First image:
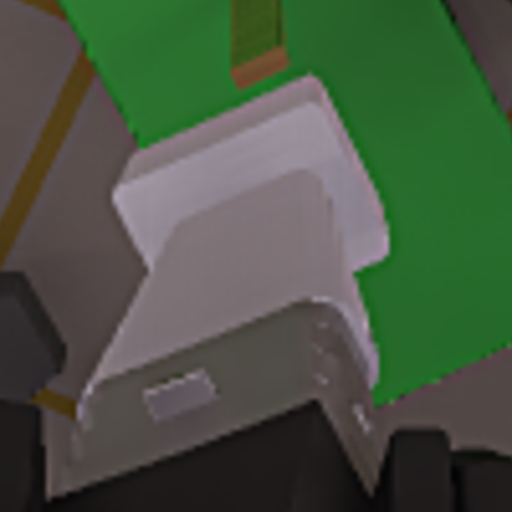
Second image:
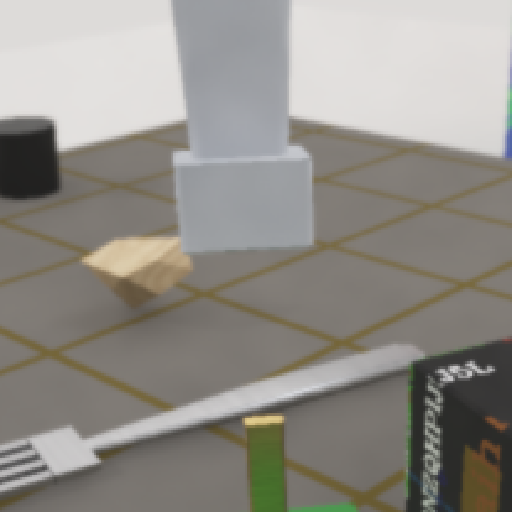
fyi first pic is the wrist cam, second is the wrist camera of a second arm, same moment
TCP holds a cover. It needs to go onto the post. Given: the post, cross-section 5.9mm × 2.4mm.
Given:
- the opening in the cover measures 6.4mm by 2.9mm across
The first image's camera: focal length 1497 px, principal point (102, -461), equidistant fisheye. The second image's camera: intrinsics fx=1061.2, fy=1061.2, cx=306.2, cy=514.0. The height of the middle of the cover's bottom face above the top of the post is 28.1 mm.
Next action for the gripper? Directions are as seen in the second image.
Tilt the cover's back end 7° nearer to the camera, pivoting on its leading end. Shift the cover 1.3 mm to the right and 1.1 mm further from the camera. Then guide it straight on.
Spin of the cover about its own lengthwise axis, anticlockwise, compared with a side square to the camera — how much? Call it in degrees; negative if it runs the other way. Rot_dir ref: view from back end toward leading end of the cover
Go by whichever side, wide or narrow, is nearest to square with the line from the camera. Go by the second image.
3
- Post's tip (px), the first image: (259, 68)
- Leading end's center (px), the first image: (256, 186)
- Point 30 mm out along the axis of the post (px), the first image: (265, 177)
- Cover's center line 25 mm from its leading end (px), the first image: (242, 282)
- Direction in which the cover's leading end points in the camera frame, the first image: [0.13, 0.16, 0.98]
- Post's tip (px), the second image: (263, 420)
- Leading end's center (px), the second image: (244, 240)
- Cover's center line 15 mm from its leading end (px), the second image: (238, 123)
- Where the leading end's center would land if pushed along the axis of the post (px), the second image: (255, 424)
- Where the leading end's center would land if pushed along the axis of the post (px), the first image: (252, 82)
